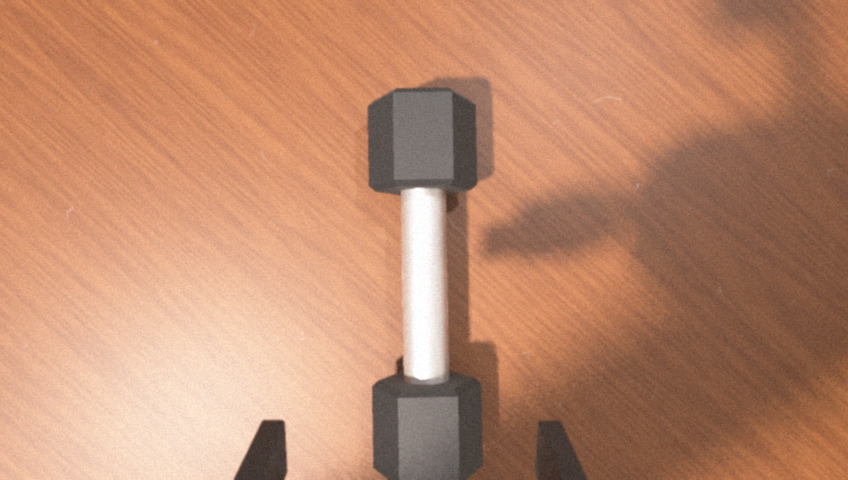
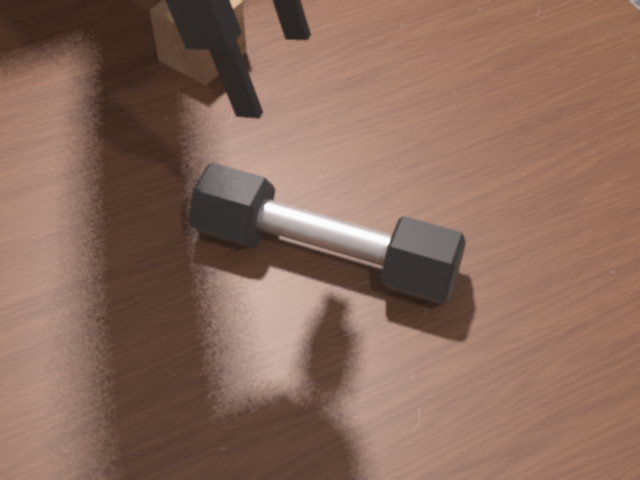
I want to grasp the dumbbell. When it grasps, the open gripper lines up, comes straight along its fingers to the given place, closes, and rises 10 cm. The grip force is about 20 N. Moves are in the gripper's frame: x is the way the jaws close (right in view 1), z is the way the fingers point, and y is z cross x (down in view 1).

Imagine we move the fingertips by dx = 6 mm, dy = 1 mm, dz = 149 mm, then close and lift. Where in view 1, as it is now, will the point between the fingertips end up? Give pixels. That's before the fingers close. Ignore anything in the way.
(424, 282)

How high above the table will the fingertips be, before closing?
18 mm

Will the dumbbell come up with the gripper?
Yes

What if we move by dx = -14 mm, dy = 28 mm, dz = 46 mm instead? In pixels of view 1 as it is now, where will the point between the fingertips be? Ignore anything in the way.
(374, 439)

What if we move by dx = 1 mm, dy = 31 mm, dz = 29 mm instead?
(415, 475)

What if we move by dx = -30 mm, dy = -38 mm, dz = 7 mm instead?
(304, 310)

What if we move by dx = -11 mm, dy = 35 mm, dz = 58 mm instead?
(385, 435)

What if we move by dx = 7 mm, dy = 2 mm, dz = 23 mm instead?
(433, 409)

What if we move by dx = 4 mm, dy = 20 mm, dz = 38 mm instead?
(423, 430)

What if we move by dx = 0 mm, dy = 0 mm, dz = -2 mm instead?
(411, 450)

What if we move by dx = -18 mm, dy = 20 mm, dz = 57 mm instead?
(365, 403)
